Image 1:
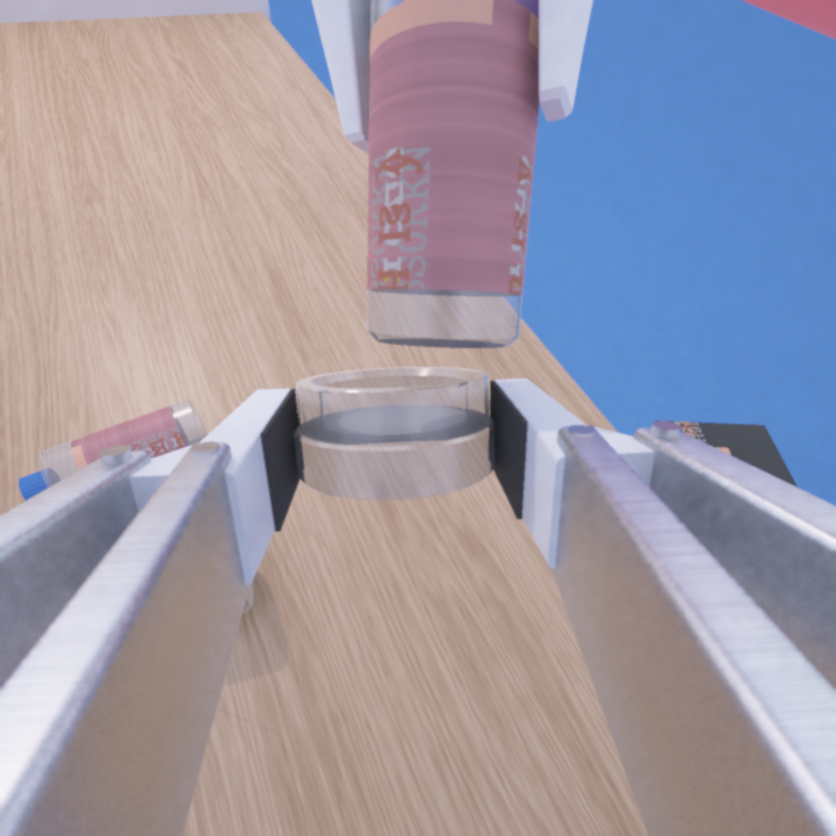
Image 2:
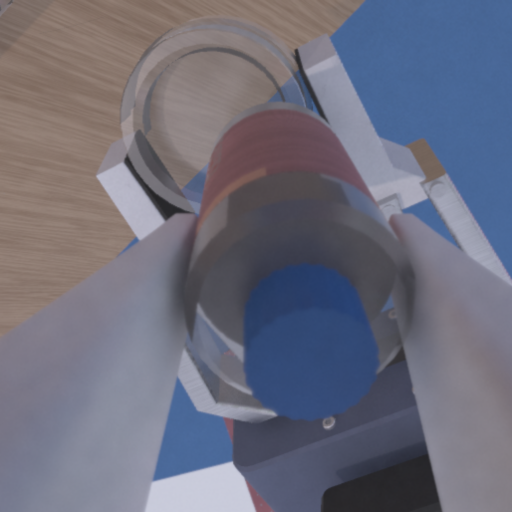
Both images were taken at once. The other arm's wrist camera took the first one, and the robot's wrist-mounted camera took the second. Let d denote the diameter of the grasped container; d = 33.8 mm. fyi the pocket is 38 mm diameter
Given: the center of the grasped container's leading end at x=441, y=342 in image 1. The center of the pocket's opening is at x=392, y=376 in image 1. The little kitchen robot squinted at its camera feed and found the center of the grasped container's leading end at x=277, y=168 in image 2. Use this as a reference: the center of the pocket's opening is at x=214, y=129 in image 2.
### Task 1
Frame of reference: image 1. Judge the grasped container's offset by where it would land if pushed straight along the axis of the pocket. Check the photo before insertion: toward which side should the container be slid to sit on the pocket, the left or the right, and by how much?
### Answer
The left, 12.0 mm

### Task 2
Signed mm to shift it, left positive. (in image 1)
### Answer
12.0 mm

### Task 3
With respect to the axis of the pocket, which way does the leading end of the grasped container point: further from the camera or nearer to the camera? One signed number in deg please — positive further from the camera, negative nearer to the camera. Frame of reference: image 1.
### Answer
1.1

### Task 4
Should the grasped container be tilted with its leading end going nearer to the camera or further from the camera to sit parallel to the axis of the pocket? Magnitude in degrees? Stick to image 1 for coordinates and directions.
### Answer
1.1° nearer

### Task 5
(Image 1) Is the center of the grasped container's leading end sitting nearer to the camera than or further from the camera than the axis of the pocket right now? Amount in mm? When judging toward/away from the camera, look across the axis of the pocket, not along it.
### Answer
13.5 mm nearer

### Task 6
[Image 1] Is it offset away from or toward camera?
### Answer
Toward

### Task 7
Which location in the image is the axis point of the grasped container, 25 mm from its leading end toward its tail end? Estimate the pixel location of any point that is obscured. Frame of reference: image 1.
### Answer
x=447, y=223

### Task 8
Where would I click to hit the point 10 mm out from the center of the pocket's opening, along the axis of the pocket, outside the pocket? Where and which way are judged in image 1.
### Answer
x=390, y=337

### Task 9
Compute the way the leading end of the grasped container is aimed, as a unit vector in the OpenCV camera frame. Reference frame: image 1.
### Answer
[-0.03, 0.97, 0.23]

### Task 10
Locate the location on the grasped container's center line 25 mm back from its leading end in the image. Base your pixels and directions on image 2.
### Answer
x=283, y=202

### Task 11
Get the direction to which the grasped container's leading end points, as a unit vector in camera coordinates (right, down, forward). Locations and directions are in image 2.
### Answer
[-0.08, -0.44, 0.90]

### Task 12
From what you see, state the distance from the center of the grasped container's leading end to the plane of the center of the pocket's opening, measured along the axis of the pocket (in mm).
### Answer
8.7

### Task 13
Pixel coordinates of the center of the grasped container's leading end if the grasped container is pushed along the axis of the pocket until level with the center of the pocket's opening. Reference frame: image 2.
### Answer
x=278, y=158

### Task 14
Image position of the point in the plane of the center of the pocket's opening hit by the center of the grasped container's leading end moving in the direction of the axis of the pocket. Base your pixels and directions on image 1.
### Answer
x=442, y=381
